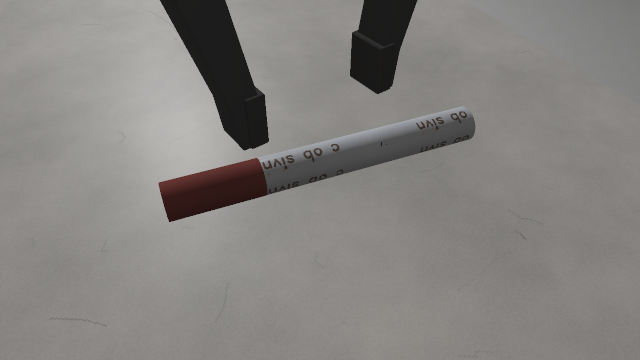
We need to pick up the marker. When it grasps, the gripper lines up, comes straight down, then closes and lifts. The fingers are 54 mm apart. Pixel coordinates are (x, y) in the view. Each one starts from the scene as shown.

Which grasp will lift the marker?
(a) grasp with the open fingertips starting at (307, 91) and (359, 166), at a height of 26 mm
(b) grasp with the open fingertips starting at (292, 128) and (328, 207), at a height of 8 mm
(b)

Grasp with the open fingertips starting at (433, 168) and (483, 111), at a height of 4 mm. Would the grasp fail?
Yes

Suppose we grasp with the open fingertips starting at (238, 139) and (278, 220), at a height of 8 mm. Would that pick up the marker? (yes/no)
yes
